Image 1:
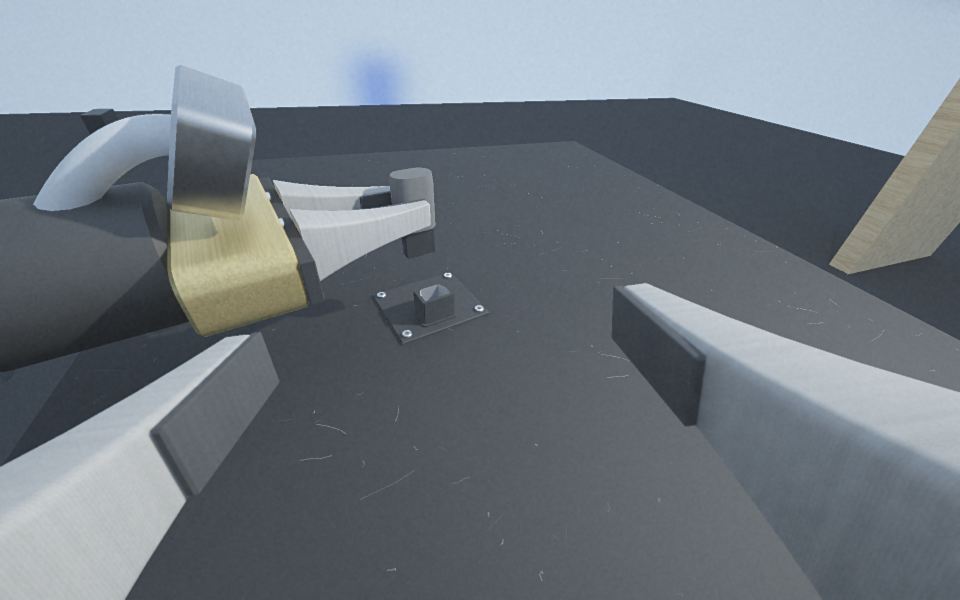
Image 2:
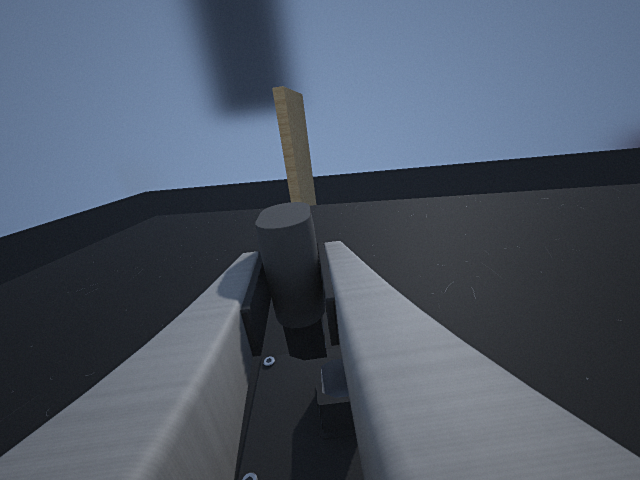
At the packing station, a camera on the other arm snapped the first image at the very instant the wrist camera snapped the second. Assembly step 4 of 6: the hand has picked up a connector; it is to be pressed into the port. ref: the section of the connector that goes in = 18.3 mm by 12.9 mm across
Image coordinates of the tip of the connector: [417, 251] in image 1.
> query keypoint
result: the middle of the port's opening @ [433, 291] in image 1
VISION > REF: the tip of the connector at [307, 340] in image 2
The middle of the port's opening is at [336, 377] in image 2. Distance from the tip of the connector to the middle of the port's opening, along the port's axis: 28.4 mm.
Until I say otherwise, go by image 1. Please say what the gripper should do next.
Move the connector 8.9 mm right and 5.7 mm to the near side. Then slide it straight in.
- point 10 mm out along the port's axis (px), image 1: [433, 279]
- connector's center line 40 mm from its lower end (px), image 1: [412, 189]
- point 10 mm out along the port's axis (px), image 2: [334, 360]
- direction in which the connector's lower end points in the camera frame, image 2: [0.12, 0.91, 0.40]
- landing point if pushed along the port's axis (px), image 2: [317, 392]
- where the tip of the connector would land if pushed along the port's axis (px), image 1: [420, 287]
